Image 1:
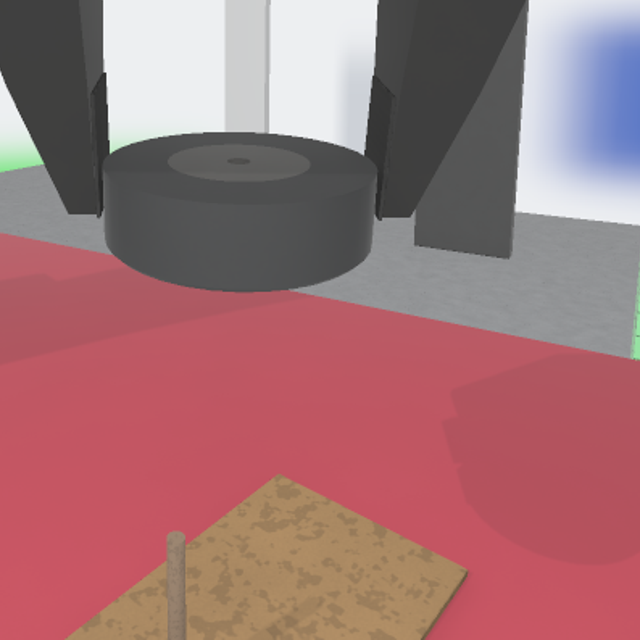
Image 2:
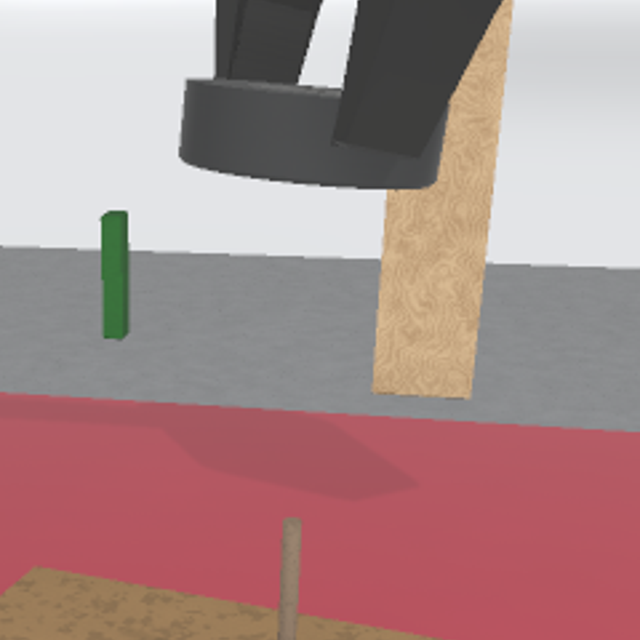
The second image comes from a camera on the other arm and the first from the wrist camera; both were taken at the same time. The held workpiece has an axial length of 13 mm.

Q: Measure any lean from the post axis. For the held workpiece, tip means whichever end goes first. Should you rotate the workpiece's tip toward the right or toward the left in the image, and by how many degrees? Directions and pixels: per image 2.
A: Toward the right, 5.3°

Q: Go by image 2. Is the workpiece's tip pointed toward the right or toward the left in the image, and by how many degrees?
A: Toward the left, 5.3°

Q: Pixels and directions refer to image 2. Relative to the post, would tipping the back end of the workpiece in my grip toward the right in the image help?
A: No

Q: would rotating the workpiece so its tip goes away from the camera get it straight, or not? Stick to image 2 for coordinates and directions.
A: yes

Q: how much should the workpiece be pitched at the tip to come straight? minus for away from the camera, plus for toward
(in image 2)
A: -3.3°

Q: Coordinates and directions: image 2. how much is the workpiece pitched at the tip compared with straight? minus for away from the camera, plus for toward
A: +3.3°

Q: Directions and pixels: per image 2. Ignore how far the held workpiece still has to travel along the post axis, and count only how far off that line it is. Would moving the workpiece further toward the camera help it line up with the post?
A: Yes

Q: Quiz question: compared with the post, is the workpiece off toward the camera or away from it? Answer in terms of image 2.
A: Away from it

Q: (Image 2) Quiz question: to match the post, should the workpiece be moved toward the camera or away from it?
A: Toward it
